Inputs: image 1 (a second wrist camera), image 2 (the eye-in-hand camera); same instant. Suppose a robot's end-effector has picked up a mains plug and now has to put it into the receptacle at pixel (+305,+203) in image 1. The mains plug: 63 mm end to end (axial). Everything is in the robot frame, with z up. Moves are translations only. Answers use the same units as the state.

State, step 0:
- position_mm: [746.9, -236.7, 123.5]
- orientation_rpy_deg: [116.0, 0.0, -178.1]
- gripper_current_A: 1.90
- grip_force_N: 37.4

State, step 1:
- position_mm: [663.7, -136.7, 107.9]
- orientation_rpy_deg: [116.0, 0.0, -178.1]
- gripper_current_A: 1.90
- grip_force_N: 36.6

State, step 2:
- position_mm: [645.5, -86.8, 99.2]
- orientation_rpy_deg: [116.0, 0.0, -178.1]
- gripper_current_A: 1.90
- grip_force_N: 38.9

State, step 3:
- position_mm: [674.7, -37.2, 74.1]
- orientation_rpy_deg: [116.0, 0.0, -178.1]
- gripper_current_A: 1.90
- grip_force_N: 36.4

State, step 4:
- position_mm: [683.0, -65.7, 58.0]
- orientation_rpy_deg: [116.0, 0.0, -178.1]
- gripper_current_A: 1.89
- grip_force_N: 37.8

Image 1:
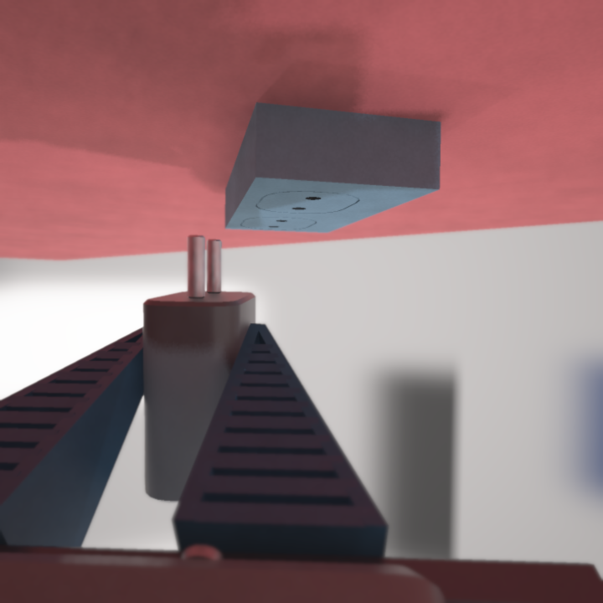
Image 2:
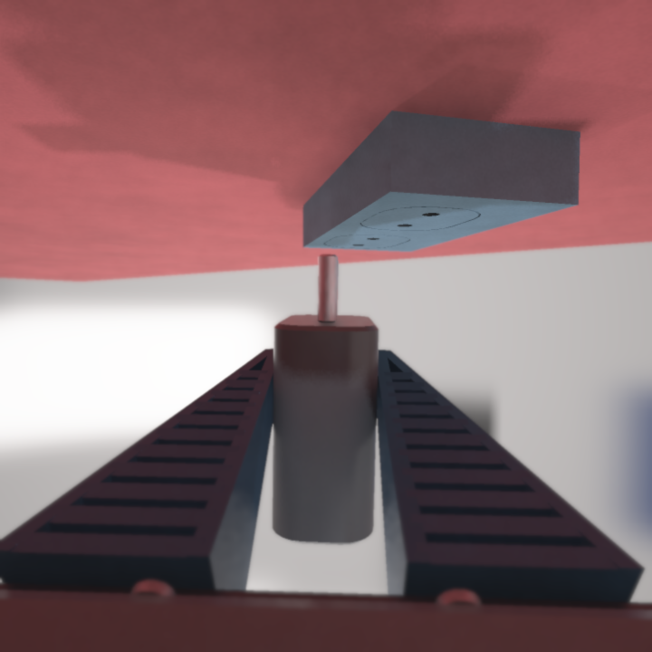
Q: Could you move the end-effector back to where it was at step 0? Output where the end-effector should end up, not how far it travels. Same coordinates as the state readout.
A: [746.9, -236.7, 123.5]

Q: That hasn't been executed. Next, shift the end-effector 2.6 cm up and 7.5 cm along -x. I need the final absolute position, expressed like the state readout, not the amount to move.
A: [608.0, -65.7, 84.0]
